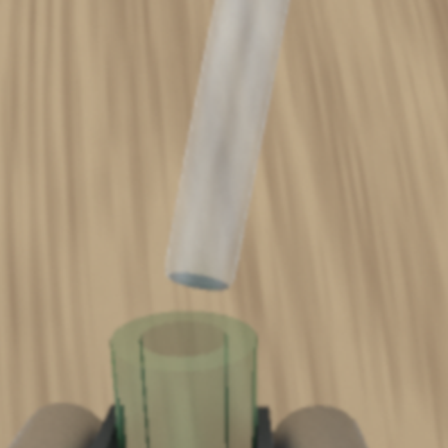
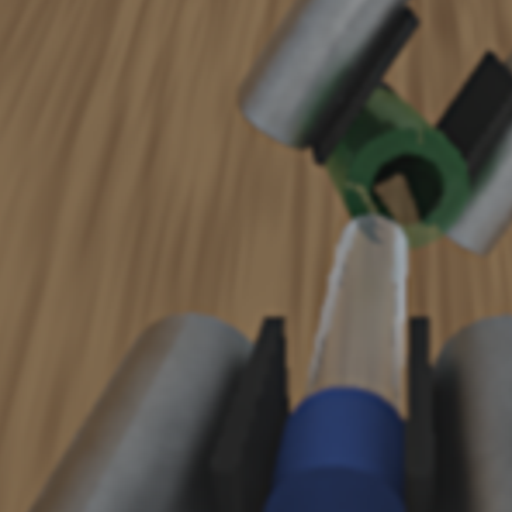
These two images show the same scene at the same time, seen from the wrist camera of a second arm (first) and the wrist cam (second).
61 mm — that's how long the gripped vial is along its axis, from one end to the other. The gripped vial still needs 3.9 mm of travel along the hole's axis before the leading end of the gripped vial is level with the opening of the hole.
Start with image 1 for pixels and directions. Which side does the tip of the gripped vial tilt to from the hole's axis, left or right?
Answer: Left

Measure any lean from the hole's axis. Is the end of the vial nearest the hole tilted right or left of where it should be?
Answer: left

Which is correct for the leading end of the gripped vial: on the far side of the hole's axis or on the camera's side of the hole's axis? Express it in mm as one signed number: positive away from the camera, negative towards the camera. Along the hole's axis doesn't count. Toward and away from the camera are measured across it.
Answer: 7.5

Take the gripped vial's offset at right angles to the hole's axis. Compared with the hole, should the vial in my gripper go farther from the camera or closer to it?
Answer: It should go closer to the camera.

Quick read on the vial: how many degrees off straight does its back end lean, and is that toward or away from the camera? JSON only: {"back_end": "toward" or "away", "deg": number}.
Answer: {"back_end": "away", "deg": 5.7}

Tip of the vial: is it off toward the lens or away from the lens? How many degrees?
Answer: Toward the lens, 5.7°

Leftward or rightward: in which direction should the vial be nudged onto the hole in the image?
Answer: Leftward

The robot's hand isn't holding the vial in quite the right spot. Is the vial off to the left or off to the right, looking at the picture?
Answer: It's off to the right.
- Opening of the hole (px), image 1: (183, 337)
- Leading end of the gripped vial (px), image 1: (198, 281)
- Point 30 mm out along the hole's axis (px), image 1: (177, 57)
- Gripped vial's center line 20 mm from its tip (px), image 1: (229, 113)
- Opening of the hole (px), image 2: (407, 189)
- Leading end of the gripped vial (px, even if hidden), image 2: (373, 244)
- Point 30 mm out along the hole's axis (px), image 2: (470, 271)
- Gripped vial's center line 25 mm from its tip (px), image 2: (362, 323)
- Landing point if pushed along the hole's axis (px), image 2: (367, 234)
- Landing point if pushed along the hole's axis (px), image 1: (198, 312)
